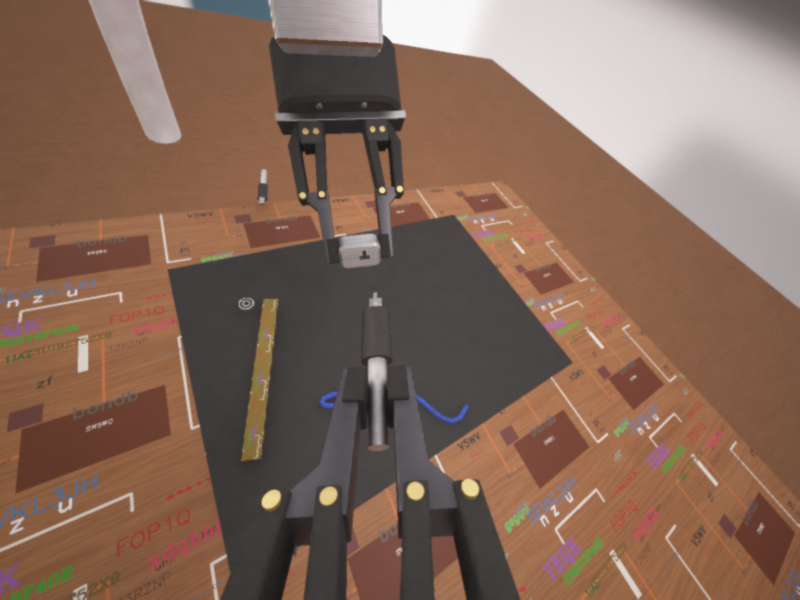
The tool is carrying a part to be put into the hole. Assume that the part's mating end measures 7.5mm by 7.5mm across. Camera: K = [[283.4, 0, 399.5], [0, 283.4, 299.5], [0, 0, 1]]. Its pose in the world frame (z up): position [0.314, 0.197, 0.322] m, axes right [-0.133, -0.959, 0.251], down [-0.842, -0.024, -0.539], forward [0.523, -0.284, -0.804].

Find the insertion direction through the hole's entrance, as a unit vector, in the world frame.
[0.94, 0.00, -0.33]

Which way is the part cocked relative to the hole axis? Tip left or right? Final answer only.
Right
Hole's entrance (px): (364, 255)

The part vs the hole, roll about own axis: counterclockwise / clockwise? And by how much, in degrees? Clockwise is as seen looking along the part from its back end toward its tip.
Hard to tell from this view: probably between 4 degrees clockwise and 26 degrees counterclockwise. A closer look or another angle would help.

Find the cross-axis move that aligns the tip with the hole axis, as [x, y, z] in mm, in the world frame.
[-3.0, -2.1, -8.6]
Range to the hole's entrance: 24.4 cm

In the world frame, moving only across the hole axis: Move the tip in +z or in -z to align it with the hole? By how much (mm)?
-z, 8.6 mm

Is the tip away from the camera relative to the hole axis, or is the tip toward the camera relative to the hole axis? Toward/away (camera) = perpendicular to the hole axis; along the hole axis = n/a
Toward

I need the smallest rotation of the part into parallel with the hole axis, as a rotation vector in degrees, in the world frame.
[2, 2, 7]
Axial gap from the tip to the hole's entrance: 70.2 mm
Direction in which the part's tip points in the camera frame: [-0.08, -0.63, 0.77]
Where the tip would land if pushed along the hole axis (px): (363, 245)
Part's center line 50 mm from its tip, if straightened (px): (389, 357)

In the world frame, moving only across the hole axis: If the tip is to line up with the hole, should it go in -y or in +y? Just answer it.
-y
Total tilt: 7 degrees
